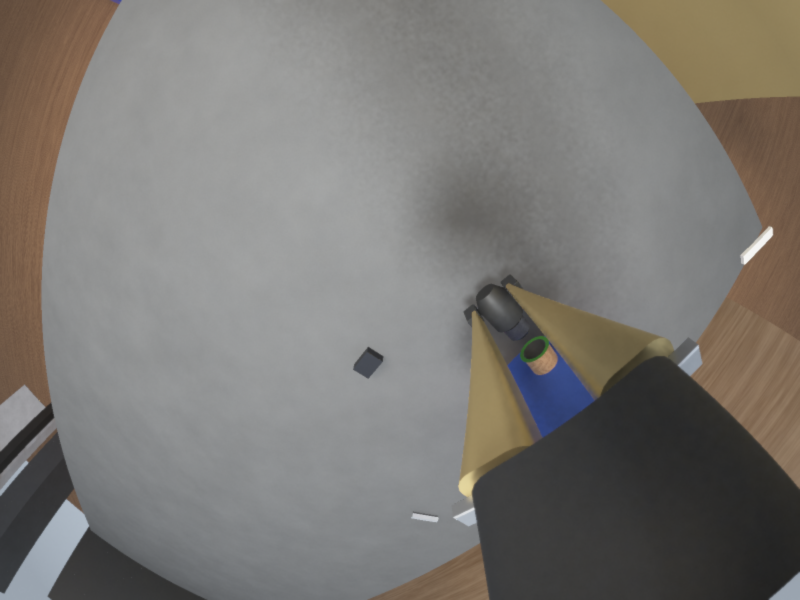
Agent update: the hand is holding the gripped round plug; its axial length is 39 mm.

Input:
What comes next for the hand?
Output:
Tilt the gripped round plug's back end 3° right, pivoting on its leading end. Move the gripped round plug 6.9 mm toward the camera. Then guide it straight in.
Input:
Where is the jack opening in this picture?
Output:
[534, 349]
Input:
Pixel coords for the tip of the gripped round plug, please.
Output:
[521, 333]
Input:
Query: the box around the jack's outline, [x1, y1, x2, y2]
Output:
[523, 339, 545, 359]
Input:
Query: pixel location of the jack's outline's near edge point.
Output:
[539, 355]
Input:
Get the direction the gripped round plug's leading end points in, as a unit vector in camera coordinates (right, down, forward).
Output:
[0.71, 0.67, 0.23]
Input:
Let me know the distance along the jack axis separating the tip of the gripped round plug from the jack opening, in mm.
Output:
11.3 mm
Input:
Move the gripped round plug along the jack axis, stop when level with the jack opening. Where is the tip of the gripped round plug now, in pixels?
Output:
[530, 344]
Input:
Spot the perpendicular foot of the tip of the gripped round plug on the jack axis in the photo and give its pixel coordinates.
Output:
[525, 337]
